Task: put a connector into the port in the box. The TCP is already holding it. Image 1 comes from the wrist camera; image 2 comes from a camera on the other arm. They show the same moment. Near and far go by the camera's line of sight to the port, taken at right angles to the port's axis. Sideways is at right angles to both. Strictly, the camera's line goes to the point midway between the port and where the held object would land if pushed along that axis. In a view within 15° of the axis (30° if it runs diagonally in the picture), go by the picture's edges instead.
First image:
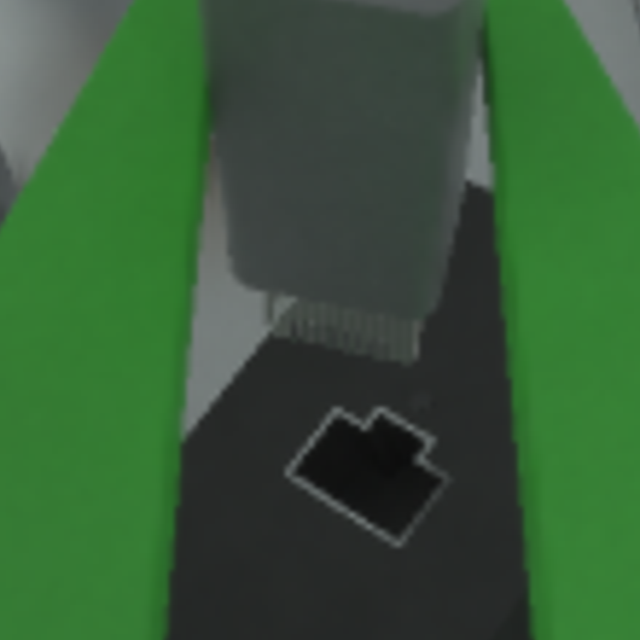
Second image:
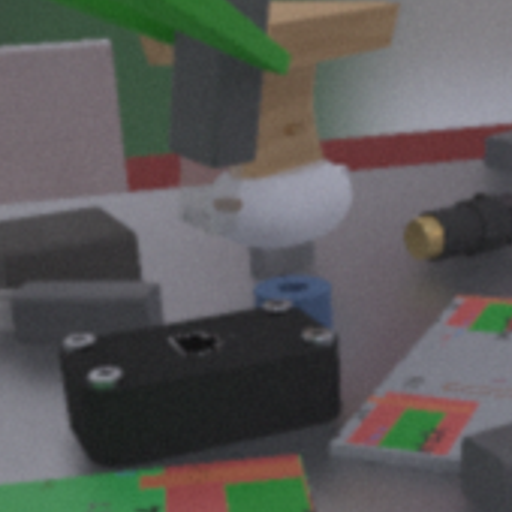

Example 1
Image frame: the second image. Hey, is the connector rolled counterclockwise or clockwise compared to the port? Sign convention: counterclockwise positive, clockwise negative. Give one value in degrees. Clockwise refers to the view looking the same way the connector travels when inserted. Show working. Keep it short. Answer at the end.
Across its leading end, its midline runs from [191, 228] to [222, 221]
Matched to the port, that would run from [187, 225] to [226, 224]
So it's rolled about 24° counterclockwise
Final answer: +24

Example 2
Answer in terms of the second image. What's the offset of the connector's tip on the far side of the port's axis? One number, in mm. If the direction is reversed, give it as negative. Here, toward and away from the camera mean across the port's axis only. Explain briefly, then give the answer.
The second image: leading end at [207, 225], port at [193, 344]
The first image: leading end at [349, 313], port at [367, 476]
Let g be the gap along the axis, d the offset away from the second image's camera, and s the offset to the right in the second image
s ≈ 5.3 mm
In the second image it looks 25.1 mm out along the axis: 0.94 g + 0.34 d = 25.1
In the first image it looks 12.1 mm out along the axis: 0.36 g + 0.92 d + 0.17 s = 12.1
Solving: g = 26.0 mm, d = 2.0 mm
Final answer: +2.0

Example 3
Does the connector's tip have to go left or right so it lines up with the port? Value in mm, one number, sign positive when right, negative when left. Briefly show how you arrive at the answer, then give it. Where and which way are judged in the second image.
Leading end at [207, 225], port at [193, 344]
Gap along the axis ≈ 26.0 mm
Pushed straight in, it lands at [216, 338]
Its miss has a component of 23.7 px right
Scale that way ≈ 4.47 px/mm
Offset = 23.7 / 4.47 = 5.3 mm
Final answer: -5.3

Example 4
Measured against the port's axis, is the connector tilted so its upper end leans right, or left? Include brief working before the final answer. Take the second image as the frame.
Leading end at [207, 225]
30 mm back along its center line: [217, 82]
If it were straight, that would be at [194, 79]
The difference has a component of 22.2 px right
At about 4.94 px/mm, that's 22.2 / 4.94 = 4.5 mm
Its upper end leans asin(4.5 / 30) = 9° that way, so its leading end points left
Final answer: Right

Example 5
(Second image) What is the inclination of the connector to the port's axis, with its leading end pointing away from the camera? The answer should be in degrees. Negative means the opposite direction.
+5
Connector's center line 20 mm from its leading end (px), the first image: [349, 194]
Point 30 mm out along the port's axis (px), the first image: [301, 353]
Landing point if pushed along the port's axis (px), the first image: [398, 424]

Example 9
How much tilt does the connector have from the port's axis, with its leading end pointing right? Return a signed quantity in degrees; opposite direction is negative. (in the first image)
-10
